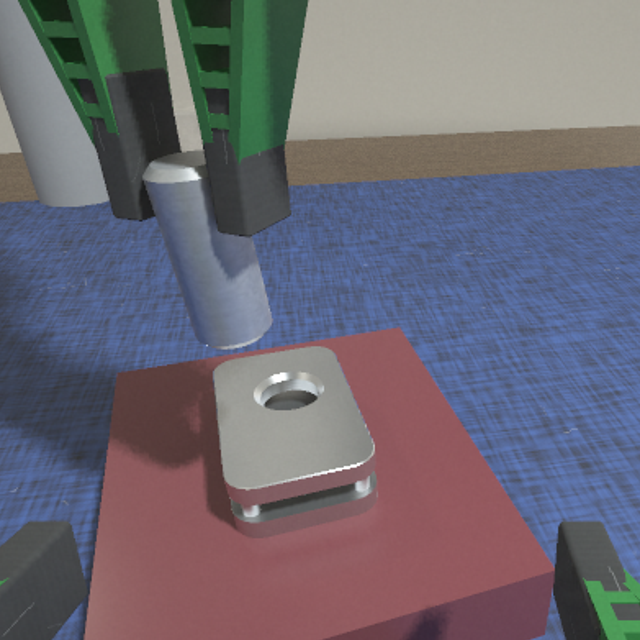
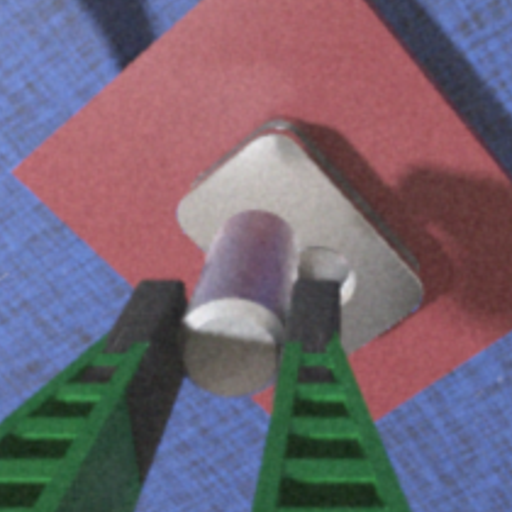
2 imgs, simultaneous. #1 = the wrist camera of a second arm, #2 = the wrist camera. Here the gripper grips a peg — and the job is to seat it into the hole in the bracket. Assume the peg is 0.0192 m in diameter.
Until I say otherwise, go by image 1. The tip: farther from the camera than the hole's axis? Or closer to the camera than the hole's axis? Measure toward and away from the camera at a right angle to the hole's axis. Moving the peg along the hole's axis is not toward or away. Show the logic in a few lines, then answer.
Image 1: tip at (236, 333), hole at (289, 390)
Image 2: tip at (257, 245), hole at (316, 280)
Let g be the gap along the axis, d the offset away from image 1's camera, and s the offset to the right in image 1
s ≈ -12.0 mm
In image 1 it looks 16.2 mm out along the axis: 0.84 g + 0.55 d + 0.02 s = 16.2
In image 2 it looks -14.4 mm across the axis (right is positive): 0.72 d - 0.7 s = -14.4
Solving: g = 40.3 mm, d = -31.7 mm
=> closer
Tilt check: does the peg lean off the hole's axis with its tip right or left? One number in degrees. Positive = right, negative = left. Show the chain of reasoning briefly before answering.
Tip at (236, 333)
30 mm back along its center line: (203, 218)
If it were straight, that would be at (213, 217)
The difference has a component of 10.2 px left
At about 4.62 px/mm, that's 10.2 / 4.62 = 2.2 mm
Its rear end leans asin(2.2 / 30) = 4° that way, so its tip points right
=> +4
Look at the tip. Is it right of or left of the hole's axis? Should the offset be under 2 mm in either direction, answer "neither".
left
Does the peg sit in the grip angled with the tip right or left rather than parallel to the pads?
right
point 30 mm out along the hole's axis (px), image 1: (276, 309)
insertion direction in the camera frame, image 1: [-0.01, 0.83, 0.56]
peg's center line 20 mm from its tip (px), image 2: (247, 288)
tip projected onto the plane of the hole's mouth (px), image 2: (279, 179)
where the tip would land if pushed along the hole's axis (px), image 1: (260, 455)
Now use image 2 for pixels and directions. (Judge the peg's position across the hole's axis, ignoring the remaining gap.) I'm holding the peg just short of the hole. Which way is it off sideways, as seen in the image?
Left.
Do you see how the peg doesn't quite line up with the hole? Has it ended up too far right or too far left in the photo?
It's ended up too far left.
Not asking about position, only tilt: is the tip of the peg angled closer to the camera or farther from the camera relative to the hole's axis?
farther
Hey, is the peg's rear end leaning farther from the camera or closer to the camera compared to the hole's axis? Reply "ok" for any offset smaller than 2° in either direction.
closer
